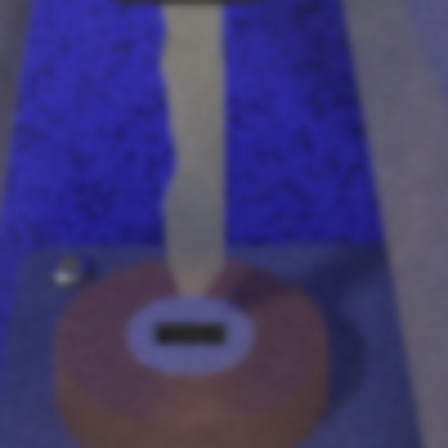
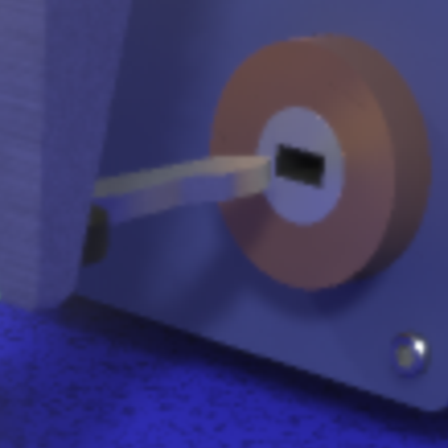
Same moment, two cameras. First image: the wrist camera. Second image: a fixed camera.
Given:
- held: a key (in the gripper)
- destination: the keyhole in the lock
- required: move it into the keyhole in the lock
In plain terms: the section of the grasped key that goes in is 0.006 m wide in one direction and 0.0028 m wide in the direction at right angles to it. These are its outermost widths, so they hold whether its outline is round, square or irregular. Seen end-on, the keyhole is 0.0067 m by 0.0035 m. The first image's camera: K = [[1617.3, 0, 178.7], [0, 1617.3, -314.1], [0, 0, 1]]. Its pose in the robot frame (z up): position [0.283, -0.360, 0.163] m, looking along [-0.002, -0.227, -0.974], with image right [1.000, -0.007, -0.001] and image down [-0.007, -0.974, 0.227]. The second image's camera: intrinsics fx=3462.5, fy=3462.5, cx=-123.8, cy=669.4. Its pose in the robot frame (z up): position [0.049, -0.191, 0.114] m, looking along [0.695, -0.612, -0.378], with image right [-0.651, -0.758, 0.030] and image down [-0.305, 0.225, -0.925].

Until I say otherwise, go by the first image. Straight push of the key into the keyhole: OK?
Yes. It's lined up and straight, so slide it straight in.
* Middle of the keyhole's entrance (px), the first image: (190, 334)
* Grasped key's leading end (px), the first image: (192, 286)
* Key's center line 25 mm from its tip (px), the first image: (188, 38)
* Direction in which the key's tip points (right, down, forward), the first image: [0.01, 0.97, 0.23]
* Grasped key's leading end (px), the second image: (264, 170)
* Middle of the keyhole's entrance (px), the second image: (300, 165)
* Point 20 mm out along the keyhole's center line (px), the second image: (162, 193)
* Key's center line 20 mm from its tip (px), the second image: (124, 198)
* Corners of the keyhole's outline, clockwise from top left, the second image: (277, 142), (325, 155), (322, 188), (274, 175)
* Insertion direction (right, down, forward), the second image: [0.76, -0.23, 0.61]
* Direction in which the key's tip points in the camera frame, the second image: [0.75, -0.23, 0.62]
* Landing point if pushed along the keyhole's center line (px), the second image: (298, 163)
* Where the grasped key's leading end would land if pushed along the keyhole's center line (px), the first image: (192, 335)

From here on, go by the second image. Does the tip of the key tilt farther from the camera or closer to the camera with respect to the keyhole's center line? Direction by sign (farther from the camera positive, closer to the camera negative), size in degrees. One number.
0

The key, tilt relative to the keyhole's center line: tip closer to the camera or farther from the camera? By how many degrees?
0°
